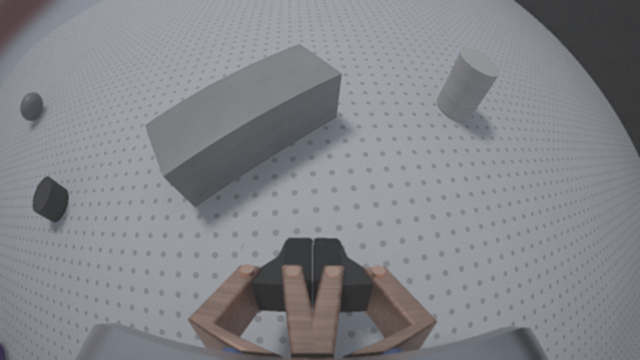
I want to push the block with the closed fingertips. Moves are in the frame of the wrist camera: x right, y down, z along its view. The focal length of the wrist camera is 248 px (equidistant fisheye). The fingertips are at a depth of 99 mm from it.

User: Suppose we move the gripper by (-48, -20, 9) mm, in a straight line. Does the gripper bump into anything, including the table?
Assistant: No
